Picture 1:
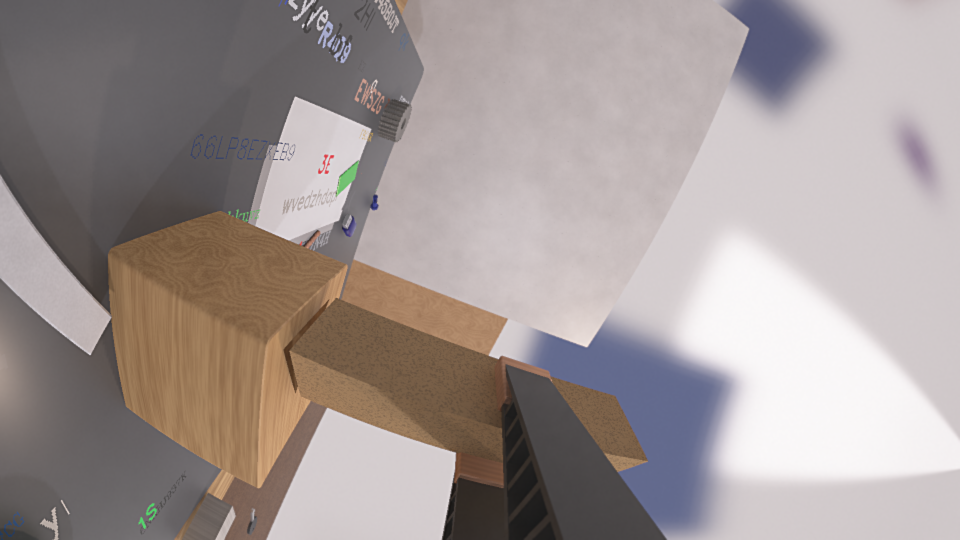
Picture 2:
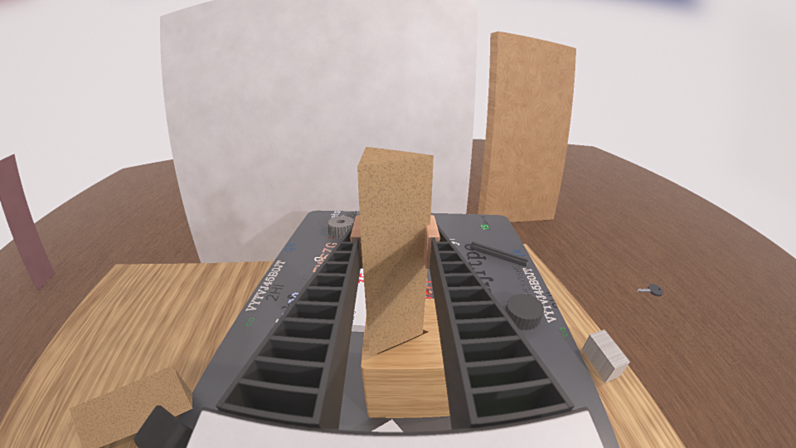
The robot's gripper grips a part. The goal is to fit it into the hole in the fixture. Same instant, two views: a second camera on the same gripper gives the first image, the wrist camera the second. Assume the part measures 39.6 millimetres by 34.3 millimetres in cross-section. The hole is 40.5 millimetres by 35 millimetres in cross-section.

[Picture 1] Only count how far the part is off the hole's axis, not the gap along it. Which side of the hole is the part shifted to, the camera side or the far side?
The camera side, 7.2 mm.
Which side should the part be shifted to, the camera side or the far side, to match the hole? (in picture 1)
The far side, 7.2 mm.
